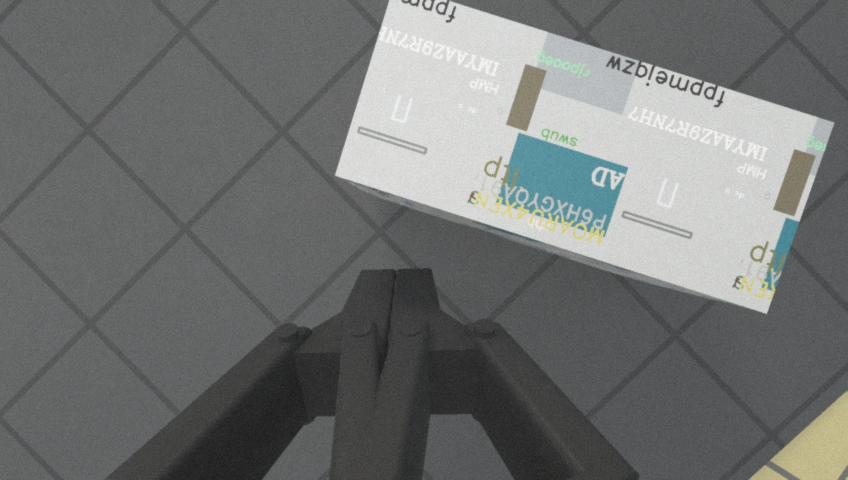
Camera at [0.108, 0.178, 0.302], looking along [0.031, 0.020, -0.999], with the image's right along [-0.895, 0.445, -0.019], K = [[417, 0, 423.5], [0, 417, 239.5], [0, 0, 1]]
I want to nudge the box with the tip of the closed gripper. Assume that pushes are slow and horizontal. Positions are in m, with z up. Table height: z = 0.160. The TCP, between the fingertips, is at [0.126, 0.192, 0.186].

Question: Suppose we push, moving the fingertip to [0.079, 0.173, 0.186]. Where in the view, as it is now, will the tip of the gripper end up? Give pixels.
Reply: [518, 160]

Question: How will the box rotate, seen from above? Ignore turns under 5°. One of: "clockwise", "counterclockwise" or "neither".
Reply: clockwise

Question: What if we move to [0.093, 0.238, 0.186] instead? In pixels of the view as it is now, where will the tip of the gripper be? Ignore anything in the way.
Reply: [579, 394]
